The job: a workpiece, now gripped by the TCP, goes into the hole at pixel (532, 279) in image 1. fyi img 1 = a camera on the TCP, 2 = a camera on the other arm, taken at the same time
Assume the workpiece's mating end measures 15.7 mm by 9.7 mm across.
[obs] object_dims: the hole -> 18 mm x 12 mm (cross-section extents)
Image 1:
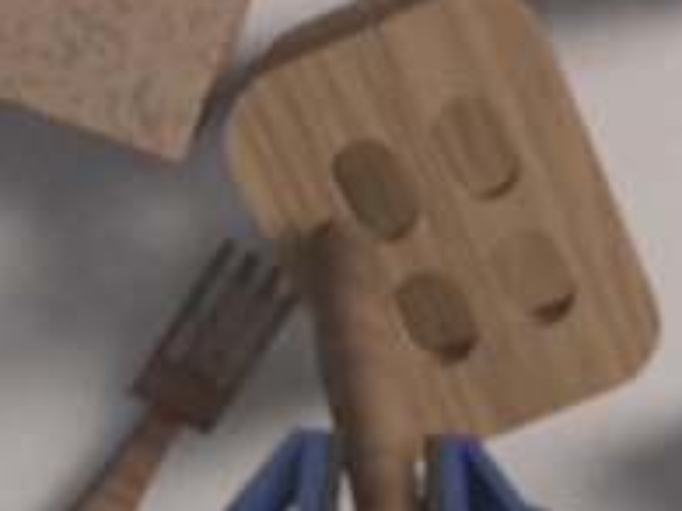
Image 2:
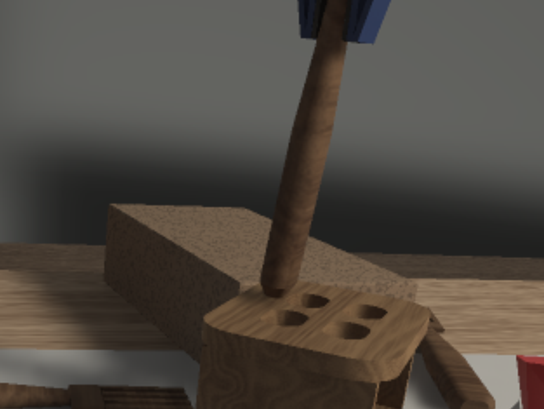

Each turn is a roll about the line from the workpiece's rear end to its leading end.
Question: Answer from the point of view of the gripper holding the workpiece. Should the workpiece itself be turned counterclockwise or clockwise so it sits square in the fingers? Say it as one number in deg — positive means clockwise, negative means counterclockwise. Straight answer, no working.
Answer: +26
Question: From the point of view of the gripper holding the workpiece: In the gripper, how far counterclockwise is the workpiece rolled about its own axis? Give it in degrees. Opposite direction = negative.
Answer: +26
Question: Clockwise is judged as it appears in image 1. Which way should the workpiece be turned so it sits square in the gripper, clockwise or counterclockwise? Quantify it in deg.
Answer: 26° clockwise
